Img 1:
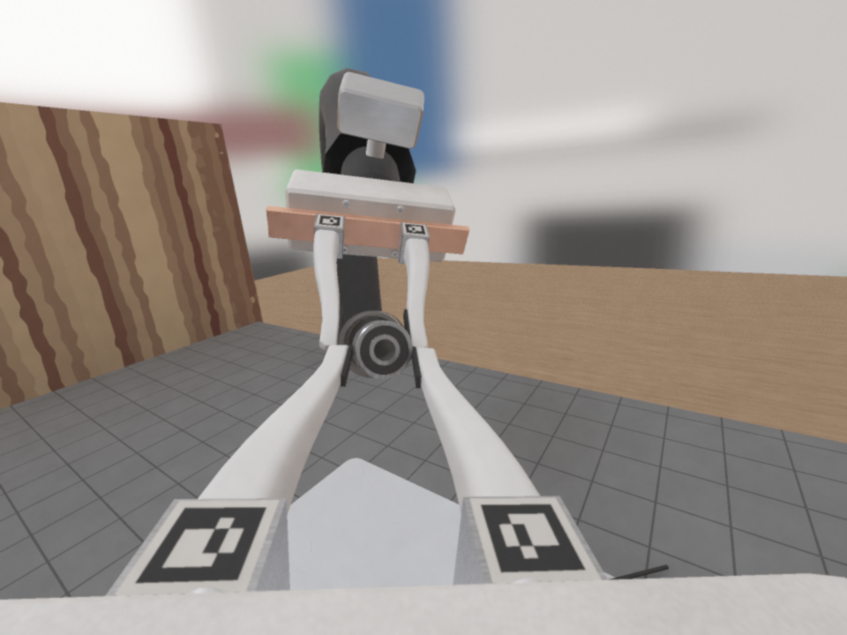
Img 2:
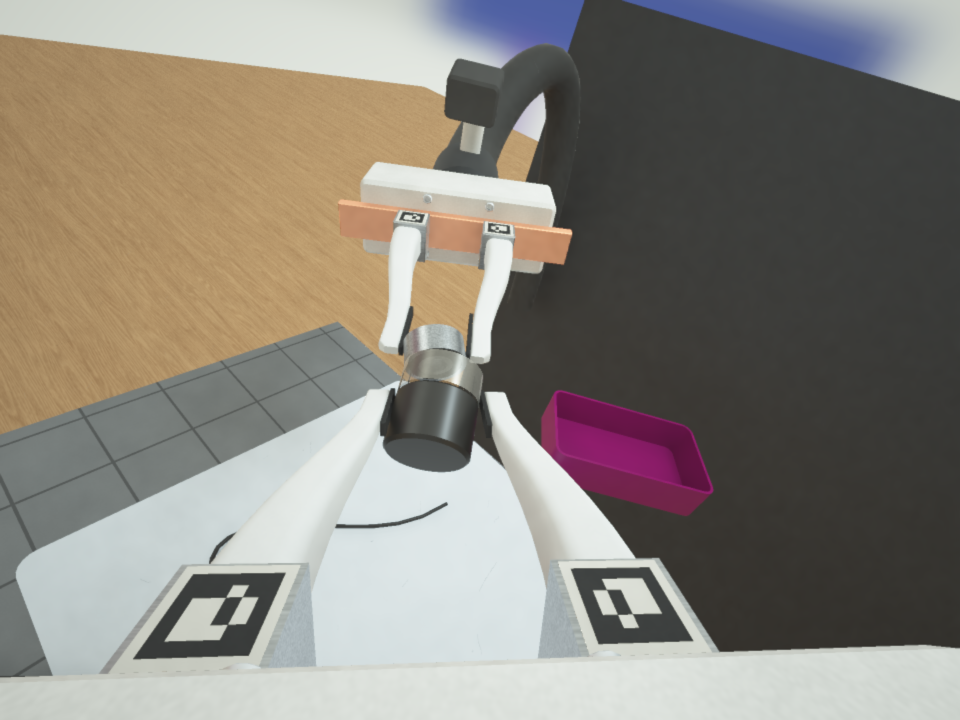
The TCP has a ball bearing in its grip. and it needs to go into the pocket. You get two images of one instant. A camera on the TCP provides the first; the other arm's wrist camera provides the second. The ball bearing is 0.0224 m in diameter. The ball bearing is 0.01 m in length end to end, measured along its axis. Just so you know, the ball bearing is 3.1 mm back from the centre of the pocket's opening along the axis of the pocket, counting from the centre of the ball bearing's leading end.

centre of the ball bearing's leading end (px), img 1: [379, 347]
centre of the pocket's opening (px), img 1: [372, 344]
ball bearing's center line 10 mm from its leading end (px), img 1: [384, 349]
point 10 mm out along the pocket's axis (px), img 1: [369, 346]
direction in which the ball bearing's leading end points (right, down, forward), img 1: [-0.30, -0.01, 0.96]
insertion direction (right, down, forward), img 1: [-0.03, -0.01, 1.00]
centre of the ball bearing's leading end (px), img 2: [435, 365]
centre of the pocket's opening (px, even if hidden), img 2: [443, 372]
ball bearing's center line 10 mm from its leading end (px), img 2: [433, 343]
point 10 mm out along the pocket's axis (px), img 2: [448, 350]
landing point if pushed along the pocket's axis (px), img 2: [434, 372]
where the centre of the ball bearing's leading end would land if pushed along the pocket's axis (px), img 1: [380, 347]

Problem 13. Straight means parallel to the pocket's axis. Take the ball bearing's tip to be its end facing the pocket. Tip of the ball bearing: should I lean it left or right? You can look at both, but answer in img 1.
Right.

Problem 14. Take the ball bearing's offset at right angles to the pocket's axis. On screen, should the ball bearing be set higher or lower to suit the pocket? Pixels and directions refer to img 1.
higher
